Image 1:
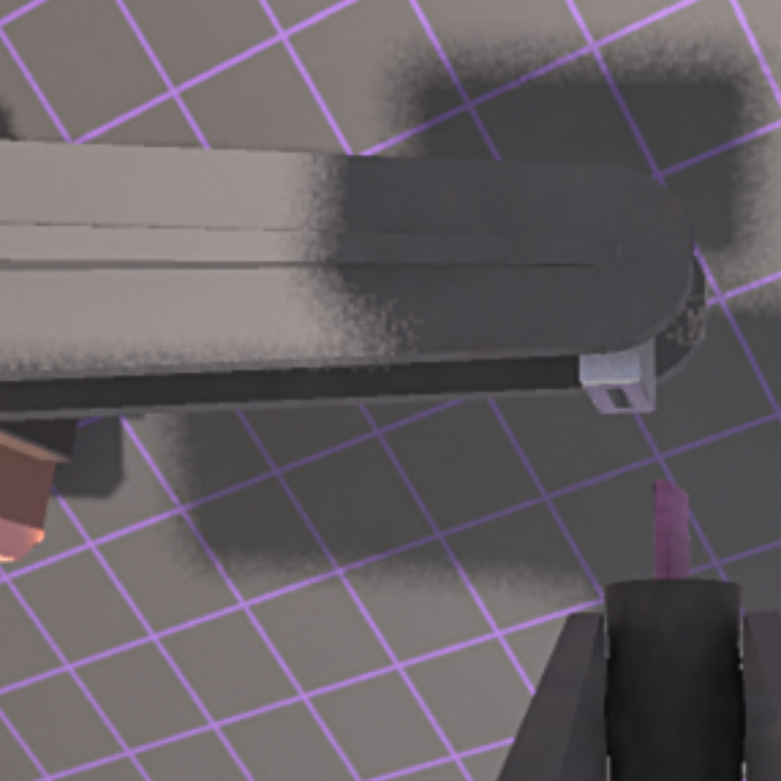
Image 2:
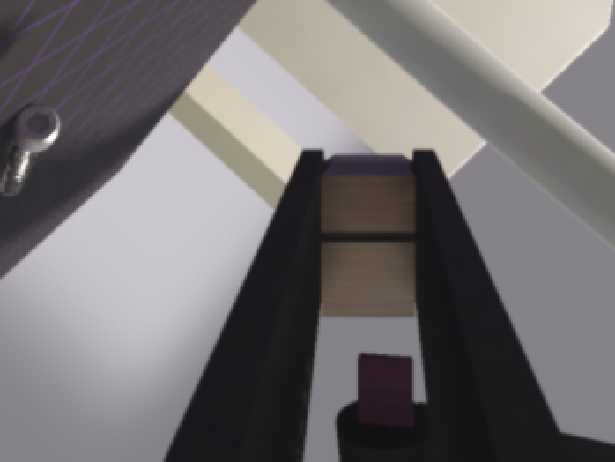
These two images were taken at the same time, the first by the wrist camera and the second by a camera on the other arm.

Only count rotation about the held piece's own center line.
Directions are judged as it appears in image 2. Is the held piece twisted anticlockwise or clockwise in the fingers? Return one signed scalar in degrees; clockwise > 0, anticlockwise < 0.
+15
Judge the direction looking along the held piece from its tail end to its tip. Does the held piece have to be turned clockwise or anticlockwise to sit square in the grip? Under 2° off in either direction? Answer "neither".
clockwise
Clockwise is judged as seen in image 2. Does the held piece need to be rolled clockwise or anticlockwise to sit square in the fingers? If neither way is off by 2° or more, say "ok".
anticlockwise
